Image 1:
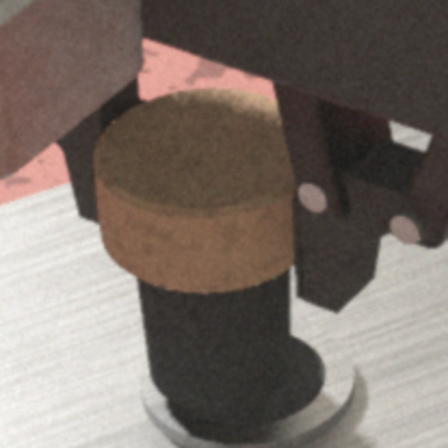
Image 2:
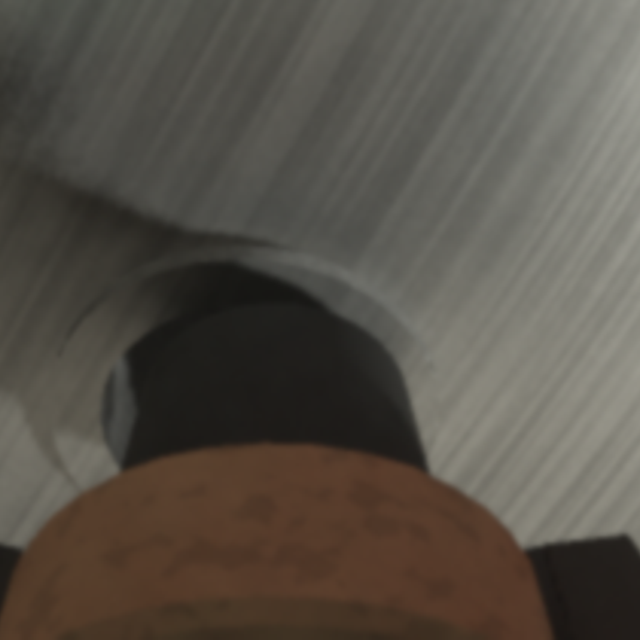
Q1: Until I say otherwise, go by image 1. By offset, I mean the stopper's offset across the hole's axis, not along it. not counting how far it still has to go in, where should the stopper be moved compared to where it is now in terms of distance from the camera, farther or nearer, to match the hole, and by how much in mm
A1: farther, 1 mm
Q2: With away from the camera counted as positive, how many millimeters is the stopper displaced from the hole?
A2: -1 mm
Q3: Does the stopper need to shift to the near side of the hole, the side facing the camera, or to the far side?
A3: far
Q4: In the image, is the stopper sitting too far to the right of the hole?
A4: No
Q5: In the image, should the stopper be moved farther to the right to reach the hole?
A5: Yes
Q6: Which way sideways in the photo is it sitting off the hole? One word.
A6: left
